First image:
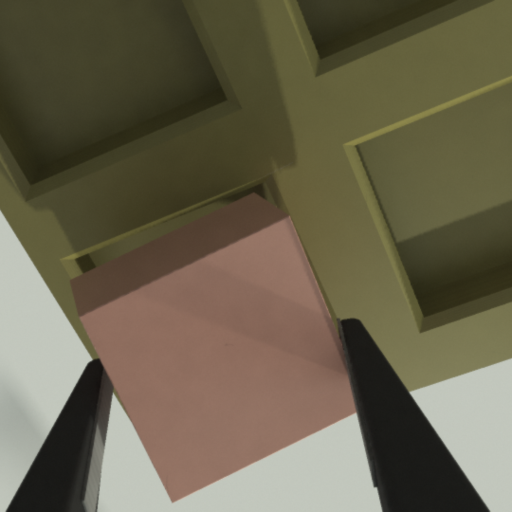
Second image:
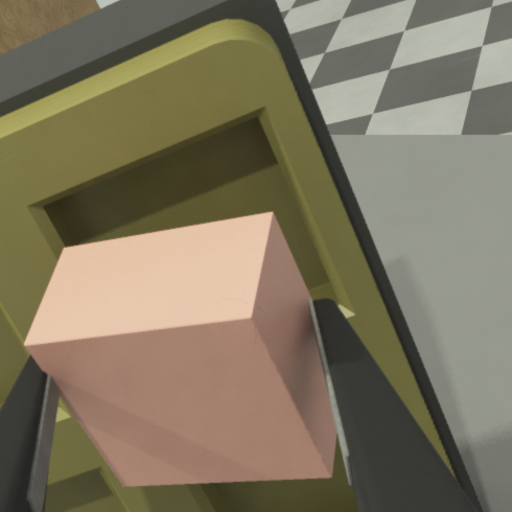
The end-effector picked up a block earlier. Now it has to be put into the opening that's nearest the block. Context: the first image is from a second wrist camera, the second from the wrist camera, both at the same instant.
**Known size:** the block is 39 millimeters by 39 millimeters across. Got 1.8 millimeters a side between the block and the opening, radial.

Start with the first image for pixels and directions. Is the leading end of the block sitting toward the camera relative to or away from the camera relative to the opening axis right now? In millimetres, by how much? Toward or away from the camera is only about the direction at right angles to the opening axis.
Toward, 3.6 mm
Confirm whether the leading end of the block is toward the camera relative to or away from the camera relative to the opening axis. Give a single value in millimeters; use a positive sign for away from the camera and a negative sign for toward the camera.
-3.6
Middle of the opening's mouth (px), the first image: (210, 308)
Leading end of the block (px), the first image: (201, 322)
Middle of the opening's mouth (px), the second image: (194, 261)
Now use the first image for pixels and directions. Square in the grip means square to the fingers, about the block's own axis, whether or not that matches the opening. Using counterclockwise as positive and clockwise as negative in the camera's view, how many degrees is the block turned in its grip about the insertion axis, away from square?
+12°
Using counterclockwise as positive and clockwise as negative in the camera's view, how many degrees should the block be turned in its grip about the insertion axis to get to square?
-12°
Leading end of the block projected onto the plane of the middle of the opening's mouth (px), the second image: (203, 278)
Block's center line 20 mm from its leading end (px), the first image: (225, 357)
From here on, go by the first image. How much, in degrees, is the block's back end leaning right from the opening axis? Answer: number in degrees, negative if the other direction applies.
12
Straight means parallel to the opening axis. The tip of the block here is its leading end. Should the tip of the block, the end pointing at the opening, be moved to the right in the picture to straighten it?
Yes
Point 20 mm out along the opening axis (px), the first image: (209, 365)
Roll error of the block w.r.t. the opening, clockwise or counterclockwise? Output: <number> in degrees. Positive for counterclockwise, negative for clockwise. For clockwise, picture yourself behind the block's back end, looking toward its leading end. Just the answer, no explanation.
-3
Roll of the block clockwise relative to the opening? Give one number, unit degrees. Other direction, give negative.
3
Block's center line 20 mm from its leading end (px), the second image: (183, 397)
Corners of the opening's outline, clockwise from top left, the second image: (41, 211), (258, 120), (342, 310), (139, 383)
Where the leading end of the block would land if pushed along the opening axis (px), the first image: (202, 294)
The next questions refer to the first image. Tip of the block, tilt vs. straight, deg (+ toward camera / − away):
-15°
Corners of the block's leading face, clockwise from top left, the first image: (69, 279), (253, 192), (324, 362), (152, 446)
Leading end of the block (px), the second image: (205, 309)
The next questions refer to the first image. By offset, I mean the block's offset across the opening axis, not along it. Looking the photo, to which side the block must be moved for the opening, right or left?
Right
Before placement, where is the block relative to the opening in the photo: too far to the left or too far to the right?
It's too far to the left.
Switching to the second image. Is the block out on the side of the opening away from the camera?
Yes
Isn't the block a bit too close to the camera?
No
